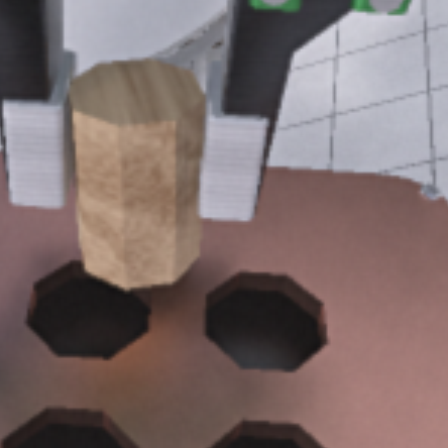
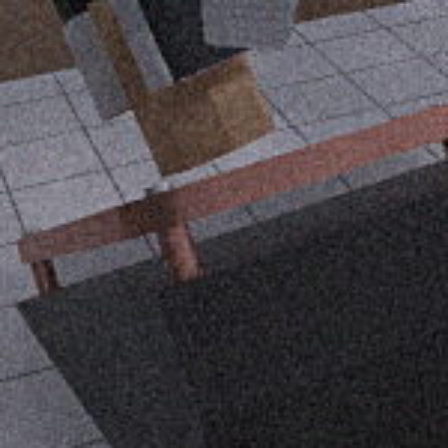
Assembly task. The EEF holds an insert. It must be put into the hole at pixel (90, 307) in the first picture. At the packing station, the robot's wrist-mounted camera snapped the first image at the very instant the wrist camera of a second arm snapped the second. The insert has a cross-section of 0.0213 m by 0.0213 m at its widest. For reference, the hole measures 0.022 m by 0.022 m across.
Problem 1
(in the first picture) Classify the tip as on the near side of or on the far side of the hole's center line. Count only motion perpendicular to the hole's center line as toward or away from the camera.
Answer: Far side
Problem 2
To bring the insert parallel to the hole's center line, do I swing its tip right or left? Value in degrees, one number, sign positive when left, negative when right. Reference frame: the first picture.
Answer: 2.5
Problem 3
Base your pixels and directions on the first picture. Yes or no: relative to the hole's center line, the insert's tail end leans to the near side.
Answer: No
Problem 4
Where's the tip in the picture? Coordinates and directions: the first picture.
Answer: (139, 247)
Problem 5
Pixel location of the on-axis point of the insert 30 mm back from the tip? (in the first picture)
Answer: (135, 106)
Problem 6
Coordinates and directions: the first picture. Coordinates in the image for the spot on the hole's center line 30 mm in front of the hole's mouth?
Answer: (86, 187)
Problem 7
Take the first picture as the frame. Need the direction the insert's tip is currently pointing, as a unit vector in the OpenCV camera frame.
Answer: [-0.01, 0.78, 0.63]
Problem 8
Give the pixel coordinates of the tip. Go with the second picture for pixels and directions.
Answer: (219, 151)
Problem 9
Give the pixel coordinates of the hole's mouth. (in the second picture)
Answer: (300, 149)
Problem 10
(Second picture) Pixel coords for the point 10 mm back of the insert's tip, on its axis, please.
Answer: (196, 100)
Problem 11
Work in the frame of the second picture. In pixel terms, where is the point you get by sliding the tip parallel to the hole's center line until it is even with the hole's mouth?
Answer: (226, 173)
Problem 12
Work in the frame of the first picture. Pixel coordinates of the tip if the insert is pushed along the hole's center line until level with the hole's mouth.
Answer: (138, 261)
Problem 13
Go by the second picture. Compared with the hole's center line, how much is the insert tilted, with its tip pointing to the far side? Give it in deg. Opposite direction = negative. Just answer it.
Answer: 6.1
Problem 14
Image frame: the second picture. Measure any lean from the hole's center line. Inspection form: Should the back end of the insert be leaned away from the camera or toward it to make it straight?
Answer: The back end should be leaned 6.1° away from the camera.
